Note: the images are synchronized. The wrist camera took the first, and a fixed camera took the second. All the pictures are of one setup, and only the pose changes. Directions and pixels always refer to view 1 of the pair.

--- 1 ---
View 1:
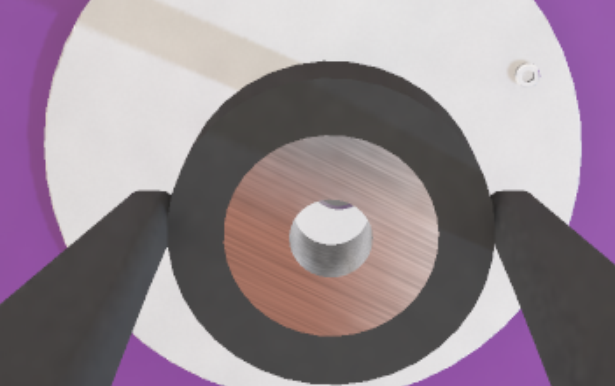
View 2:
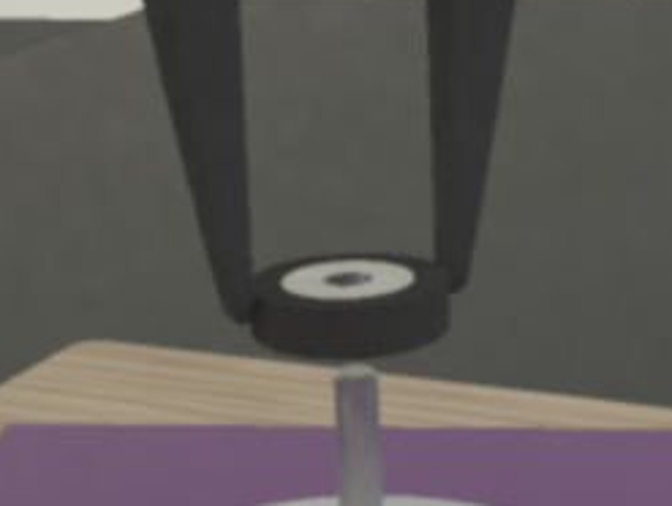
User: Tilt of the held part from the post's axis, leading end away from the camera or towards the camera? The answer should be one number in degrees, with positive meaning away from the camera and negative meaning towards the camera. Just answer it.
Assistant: 0

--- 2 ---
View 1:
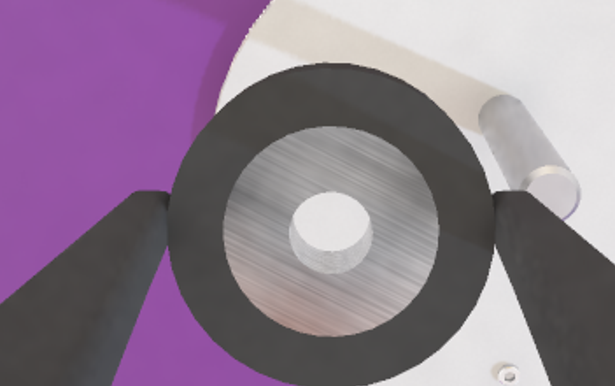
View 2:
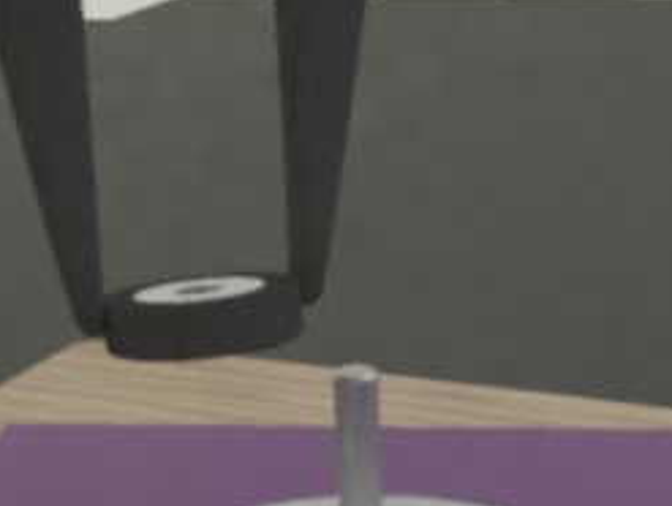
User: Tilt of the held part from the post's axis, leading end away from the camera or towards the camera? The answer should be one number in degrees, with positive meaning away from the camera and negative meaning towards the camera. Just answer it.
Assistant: 8

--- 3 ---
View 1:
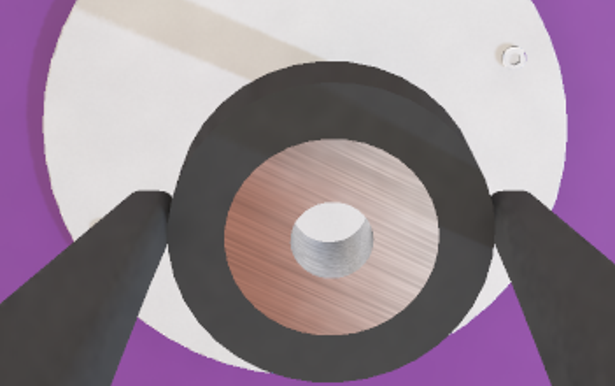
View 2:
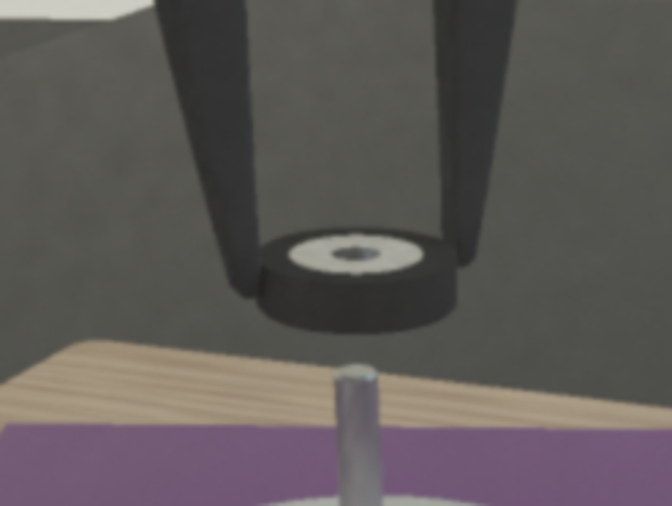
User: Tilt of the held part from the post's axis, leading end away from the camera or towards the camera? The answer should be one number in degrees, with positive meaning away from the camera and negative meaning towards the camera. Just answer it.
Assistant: -1

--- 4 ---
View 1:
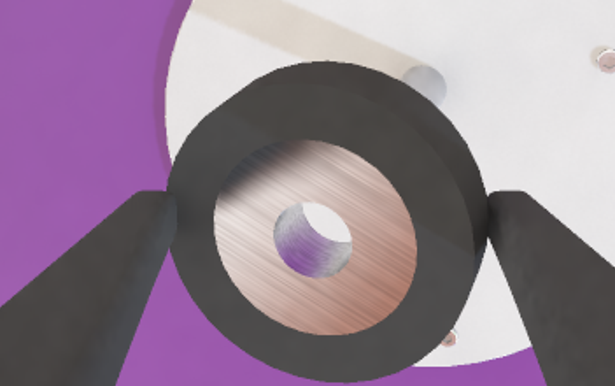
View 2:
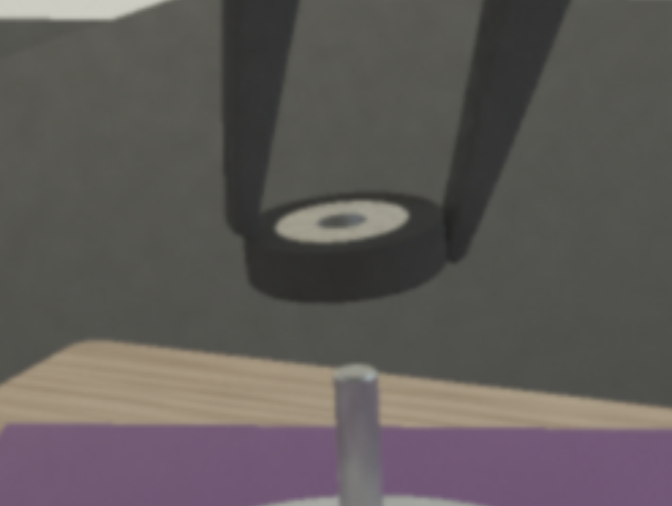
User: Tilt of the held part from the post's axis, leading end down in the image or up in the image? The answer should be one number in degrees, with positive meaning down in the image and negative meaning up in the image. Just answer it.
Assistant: -1

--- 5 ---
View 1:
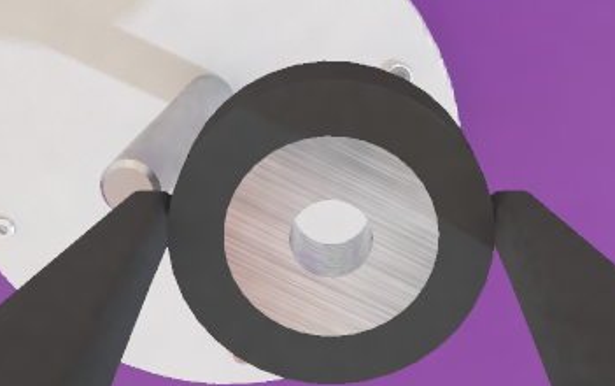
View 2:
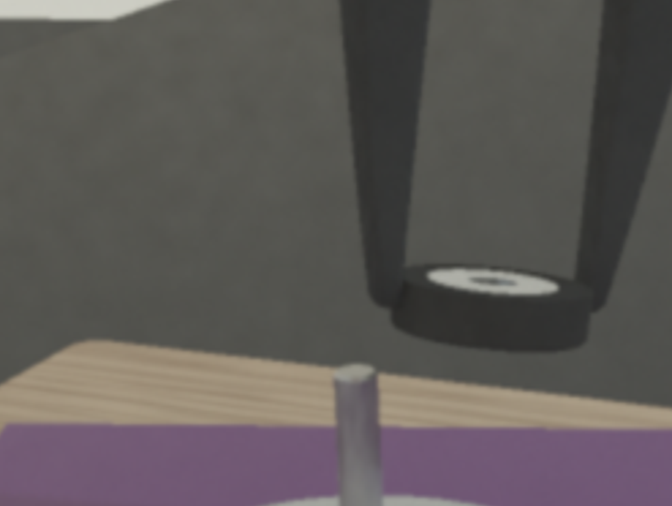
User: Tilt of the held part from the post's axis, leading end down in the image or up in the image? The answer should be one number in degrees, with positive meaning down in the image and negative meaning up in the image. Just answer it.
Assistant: 4
